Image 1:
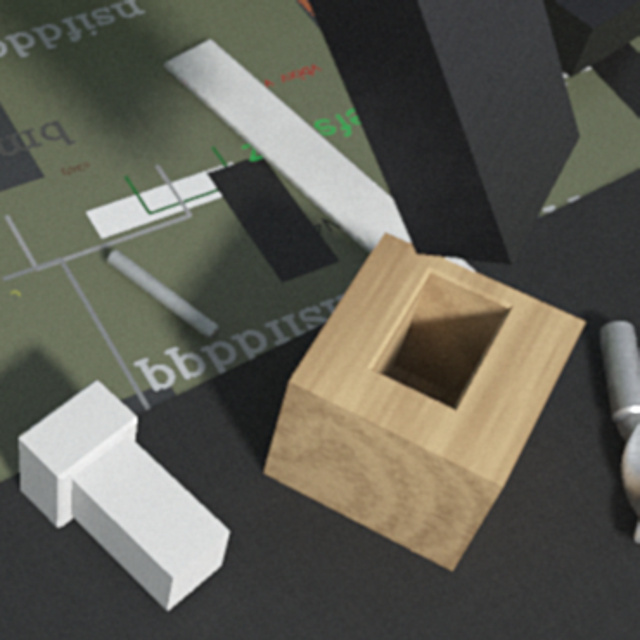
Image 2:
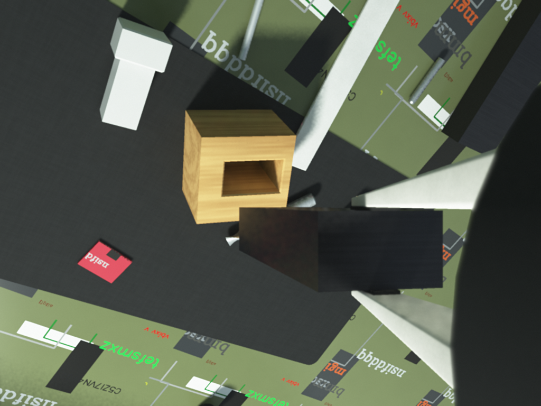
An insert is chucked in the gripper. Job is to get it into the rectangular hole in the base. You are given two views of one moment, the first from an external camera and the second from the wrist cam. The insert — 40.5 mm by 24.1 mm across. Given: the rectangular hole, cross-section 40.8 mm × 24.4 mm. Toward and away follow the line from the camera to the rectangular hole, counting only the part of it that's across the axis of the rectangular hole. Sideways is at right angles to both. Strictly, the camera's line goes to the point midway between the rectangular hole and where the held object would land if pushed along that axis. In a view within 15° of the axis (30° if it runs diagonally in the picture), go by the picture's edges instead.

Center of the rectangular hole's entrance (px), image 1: [442, 336]
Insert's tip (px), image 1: [497, 195]
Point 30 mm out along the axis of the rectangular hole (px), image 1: [471, 268]
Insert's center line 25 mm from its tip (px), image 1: [470, 116]
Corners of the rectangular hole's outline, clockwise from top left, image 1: [430, 270], [509, 305], [454, 407], [372, 367]
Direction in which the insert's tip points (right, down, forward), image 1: [0.46, 0.59, 0.66]
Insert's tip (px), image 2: [274, 228]
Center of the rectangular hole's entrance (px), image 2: [253, 177]
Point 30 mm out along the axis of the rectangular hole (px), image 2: [267, 198]
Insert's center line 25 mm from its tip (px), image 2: [284, 230]
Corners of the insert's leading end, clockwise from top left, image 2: [239, 207], [308, 207], [308, 248], [239, 250]
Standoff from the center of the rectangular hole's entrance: 65 mm
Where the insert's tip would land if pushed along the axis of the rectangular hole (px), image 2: [242, 177]
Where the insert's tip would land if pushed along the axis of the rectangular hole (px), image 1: [429, 355]
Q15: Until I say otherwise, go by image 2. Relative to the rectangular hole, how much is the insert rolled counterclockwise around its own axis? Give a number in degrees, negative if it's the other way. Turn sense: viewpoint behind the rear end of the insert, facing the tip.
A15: -2
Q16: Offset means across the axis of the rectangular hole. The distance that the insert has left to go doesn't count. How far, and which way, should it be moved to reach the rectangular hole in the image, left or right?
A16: 6 mm right
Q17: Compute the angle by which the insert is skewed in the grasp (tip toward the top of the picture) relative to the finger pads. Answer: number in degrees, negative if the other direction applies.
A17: 0
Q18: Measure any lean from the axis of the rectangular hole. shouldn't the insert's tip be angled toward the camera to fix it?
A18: yes
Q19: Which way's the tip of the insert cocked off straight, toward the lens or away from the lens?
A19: Away
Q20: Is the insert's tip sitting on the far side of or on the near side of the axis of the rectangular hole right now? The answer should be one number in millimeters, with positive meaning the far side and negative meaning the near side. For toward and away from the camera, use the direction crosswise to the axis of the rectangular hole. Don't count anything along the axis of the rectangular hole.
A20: -5
